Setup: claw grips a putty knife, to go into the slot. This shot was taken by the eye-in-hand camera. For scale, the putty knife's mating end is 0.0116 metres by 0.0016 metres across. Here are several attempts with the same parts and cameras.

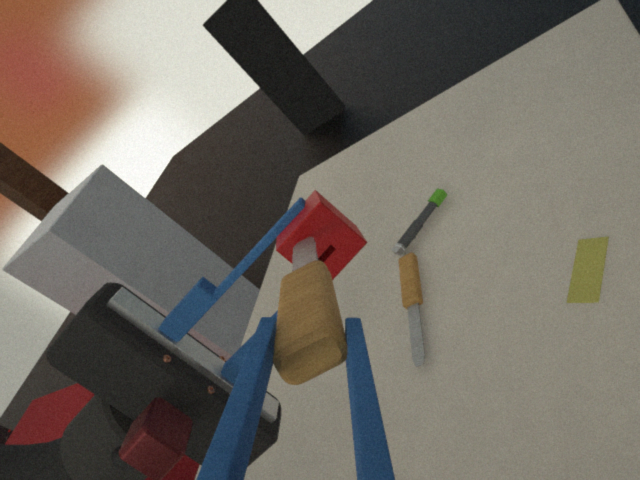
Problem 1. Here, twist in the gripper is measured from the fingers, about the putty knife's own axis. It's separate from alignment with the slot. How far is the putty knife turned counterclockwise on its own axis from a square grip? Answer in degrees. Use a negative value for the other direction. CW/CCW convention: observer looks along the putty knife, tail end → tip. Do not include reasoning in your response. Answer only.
28

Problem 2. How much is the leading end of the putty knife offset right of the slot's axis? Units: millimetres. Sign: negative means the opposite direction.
-8.8

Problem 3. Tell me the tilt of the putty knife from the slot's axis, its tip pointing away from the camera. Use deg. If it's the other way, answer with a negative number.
2

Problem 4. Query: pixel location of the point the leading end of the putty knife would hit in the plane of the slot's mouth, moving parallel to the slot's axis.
(303, 239)

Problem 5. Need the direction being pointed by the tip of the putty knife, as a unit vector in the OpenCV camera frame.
[-0.05, -0.23, 0.97]

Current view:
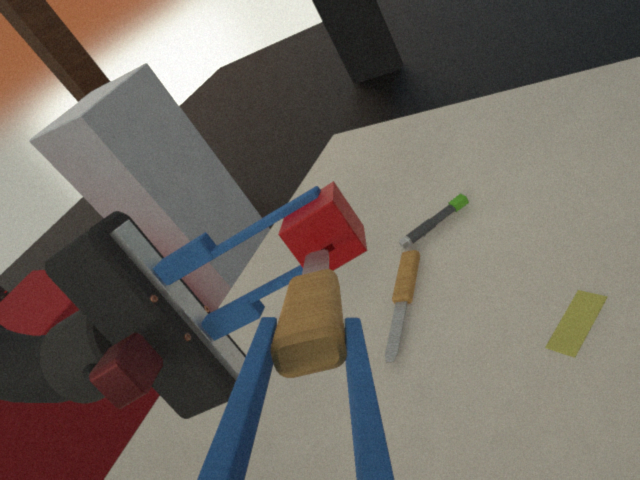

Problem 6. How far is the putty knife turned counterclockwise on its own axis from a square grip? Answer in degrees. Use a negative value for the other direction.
14

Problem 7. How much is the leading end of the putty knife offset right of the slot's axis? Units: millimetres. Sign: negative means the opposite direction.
-2.9

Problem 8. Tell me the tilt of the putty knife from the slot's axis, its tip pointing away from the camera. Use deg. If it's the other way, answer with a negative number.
11

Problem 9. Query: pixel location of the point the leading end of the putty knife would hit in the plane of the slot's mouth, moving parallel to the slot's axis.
(318, 246)

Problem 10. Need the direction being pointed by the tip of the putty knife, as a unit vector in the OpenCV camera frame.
[0.01, -0.17, 0.98]

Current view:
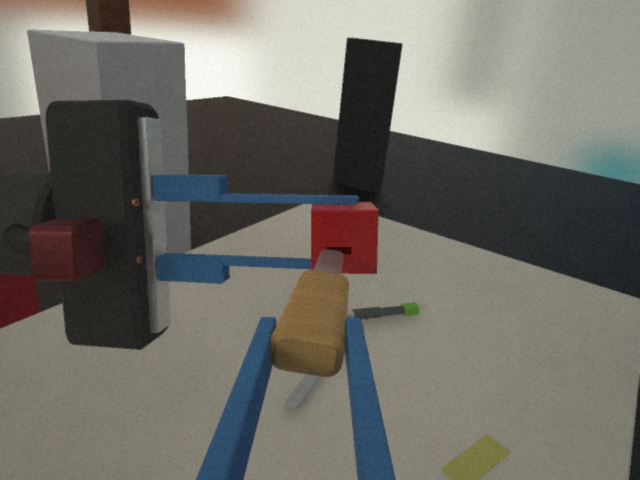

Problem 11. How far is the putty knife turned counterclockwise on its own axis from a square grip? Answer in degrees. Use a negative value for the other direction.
-7

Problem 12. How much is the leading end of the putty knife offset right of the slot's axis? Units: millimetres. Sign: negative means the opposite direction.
-3.0

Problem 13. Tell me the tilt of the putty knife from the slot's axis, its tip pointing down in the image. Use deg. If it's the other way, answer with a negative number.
0

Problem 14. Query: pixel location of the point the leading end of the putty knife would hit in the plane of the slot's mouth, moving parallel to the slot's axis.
(333, 250)

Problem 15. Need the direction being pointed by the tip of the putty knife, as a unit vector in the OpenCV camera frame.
[0.08, -0.18, 0.98]

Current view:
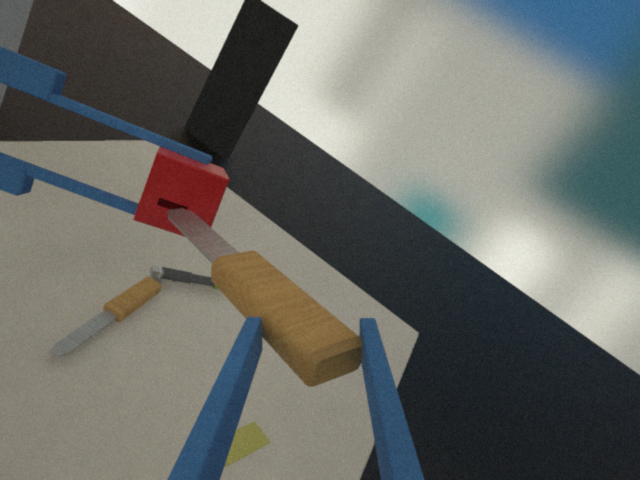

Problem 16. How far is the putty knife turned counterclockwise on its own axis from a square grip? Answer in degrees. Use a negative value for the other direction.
-5

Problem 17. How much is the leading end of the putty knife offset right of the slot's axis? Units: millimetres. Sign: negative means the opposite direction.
1.1

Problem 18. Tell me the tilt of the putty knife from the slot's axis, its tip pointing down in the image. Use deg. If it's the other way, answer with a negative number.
-7

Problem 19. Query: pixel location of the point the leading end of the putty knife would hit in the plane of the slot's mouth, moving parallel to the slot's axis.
(175, 208)

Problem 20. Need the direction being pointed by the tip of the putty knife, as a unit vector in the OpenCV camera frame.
[-0.55, -0.35, 0.76]

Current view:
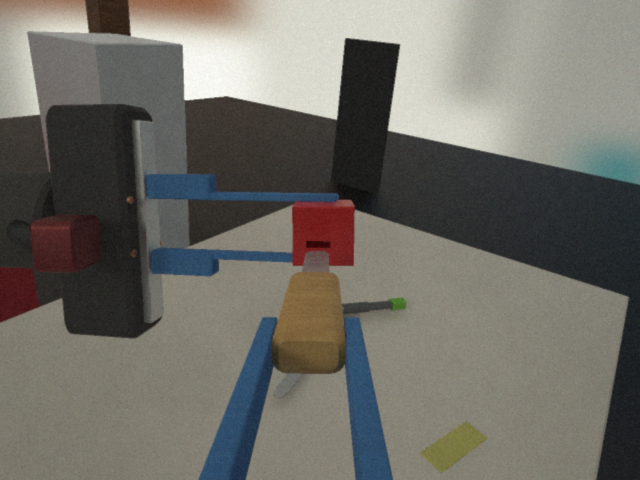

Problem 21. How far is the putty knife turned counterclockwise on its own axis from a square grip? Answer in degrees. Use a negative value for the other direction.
0

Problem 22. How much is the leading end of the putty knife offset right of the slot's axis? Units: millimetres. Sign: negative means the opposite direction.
0.0

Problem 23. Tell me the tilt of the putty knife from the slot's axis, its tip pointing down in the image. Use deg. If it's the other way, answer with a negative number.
0

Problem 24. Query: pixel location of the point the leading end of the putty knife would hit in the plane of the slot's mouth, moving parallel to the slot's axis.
(318, 244)

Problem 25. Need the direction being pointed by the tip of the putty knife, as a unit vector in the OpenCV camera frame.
[0.01, -0.17, 0.98]

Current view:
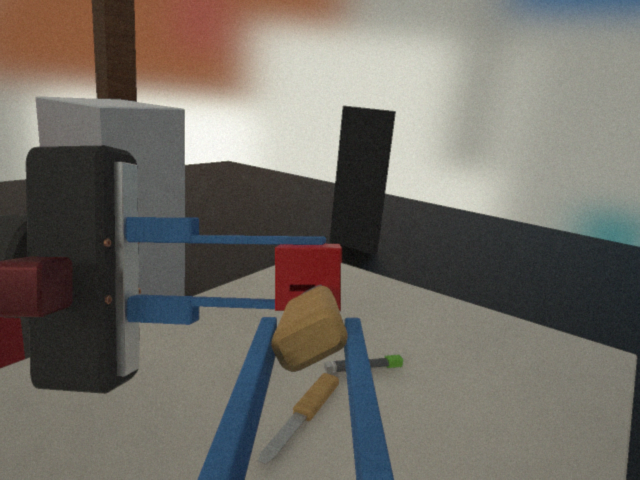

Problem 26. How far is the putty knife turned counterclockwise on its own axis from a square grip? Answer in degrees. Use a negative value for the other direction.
27

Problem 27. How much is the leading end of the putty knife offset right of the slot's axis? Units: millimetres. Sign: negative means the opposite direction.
5.0

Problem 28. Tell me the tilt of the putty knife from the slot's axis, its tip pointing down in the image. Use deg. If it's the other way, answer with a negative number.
3

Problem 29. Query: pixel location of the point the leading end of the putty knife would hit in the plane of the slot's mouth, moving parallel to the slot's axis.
(312, 288)

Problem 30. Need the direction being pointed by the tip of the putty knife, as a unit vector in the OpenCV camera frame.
[-0.01, 0.00, 1.00]

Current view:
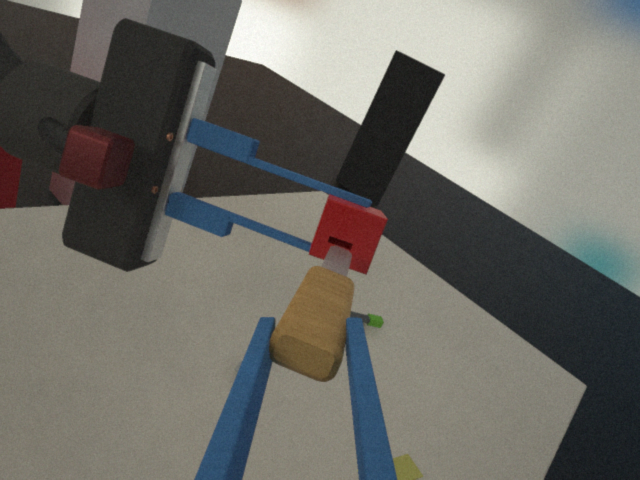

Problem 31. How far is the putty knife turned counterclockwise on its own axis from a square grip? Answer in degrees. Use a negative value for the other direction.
-21

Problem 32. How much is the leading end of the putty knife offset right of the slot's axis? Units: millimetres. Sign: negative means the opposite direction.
0.8

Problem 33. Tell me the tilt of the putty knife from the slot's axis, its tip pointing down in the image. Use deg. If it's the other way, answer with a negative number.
-1

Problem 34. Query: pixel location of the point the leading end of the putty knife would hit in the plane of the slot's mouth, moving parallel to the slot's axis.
(341, 241)

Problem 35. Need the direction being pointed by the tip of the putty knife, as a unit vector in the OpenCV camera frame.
[0.12, -0.19, 0.98]

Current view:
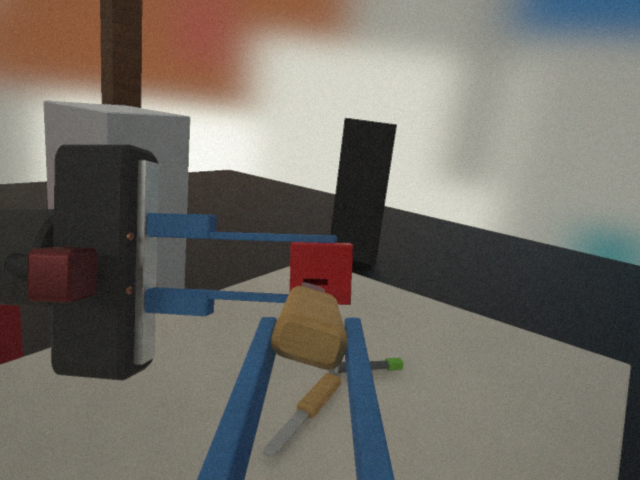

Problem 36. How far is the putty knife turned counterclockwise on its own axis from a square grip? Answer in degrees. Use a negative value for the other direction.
-16

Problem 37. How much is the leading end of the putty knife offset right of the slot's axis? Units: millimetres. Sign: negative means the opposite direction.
-0.8

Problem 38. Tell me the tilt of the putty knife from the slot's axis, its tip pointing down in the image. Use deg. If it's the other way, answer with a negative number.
0

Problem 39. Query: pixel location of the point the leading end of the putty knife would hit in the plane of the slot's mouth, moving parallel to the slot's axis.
(313, 281)

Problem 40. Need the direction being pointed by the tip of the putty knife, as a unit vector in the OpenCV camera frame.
[-0.01, -0.01, 1.00]
